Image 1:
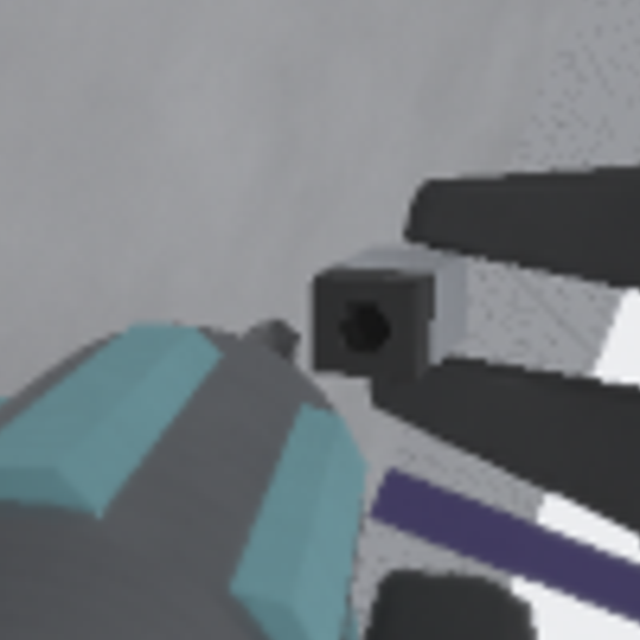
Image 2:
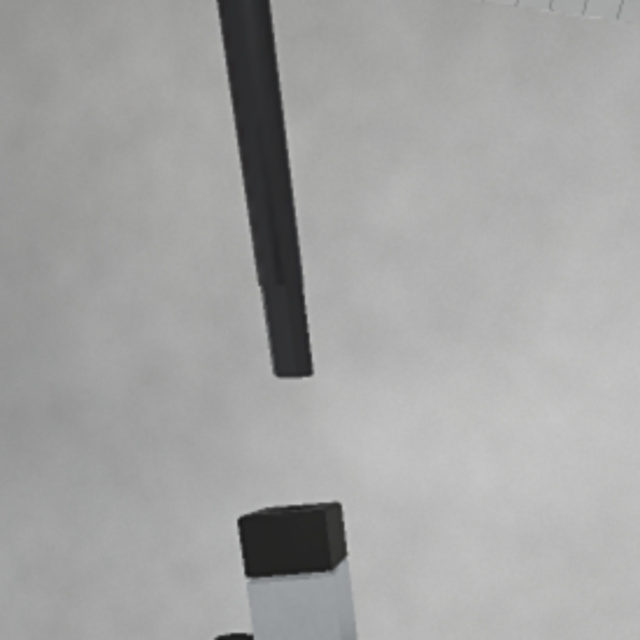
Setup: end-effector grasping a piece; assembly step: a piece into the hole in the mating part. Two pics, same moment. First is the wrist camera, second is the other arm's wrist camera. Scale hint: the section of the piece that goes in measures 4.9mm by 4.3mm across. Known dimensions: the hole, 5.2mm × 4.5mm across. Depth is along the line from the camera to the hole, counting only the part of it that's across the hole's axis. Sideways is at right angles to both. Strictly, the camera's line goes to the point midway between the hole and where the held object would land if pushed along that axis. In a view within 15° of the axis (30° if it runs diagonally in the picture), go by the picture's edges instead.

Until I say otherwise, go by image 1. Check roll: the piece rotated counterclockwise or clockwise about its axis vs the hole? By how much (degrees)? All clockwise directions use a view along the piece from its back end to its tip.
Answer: Can't tell exactly from this view: somewhere between 1.0 degrees counterclockwise and 30.0 degrees counterclockwise. I'd look again from closer, or from another side.
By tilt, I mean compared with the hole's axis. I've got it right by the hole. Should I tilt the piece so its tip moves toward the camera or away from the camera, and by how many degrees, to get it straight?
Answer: Tip toward the camera, 12.0°
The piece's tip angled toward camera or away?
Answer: away
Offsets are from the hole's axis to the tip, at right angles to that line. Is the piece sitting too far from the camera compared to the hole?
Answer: Yes
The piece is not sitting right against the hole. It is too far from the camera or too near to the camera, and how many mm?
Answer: Too far from the camera, by 2 mm.
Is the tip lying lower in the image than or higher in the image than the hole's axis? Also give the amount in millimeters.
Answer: 3 mm higher
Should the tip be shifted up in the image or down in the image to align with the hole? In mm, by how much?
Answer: 3 mm down
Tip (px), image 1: [272, 344]
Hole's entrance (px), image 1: [363, 329]
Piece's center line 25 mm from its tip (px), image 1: [241, 397]
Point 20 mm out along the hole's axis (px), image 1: [299, 370]
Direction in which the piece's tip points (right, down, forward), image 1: [-0.16, -0.10, 0.98]
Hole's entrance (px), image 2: [292, 508]
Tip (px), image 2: [293, 376]
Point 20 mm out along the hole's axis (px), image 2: [270, 330]
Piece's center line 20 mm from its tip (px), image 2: [268, 184]
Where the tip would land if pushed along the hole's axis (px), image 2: [309, 504]
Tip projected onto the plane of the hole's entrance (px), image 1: [324, 315]
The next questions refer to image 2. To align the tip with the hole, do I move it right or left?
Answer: Left
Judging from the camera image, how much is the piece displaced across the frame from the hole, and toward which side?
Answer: 2 mm toward the right
